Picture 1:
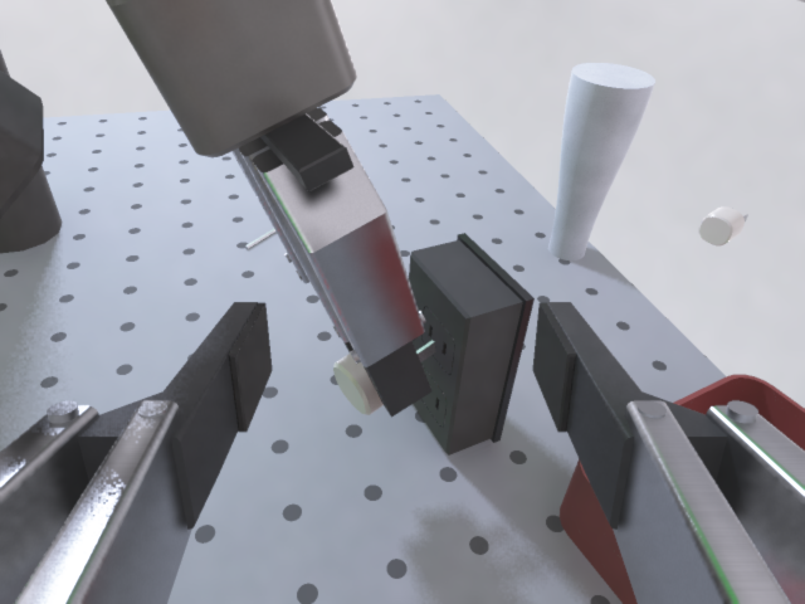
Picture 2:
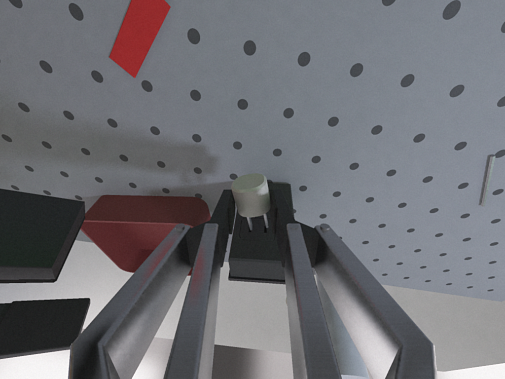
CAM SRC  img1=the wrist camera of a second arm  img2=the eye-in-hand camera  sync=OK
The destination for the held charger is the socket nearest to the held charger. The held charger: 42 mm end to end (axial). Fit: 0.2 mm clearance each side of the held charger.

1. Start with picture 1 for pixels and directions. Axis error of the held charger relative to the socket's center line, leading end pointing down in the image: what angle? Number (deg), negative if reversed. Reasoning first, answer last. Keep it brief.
Leading end at (425, 338)
30 mm back along its center line: (372, 375)
If it were straight, that would be at (363, 357)
The difference has a component of 19.4 px down in the image
At about 2.36 px/mm, that's 19.4 / 2.36 = 8.2 mm
Its tail end leans asin(8.2 / 30) = 16° that way, so its leading end points up in the image
Answer: -16
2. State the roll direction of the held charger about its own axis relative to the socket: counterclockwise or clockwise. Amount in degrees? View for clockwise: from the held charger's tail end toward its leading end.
4 degrees counterclockwise
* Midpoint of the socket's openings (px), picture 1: (437, 340)
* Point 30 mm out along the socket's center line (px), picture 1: (376, 359)
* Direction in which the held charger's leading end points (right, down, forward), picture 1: [0.77, -0.49, 0.40]
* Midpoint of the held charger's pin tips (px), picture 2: (259, 226)
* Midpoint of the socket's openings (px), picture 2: (257, 228)
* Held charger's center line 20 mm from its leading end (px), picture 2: (254, 206)
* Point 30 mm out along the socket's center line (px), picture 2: (258, 203)
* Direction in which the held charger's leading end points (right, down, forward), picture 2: [0.19, 0.84, 0.50]
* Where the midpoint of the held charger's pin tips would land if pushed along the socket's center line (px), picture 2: (259, 230)
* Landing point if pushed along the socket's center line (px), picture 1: (436, 335)
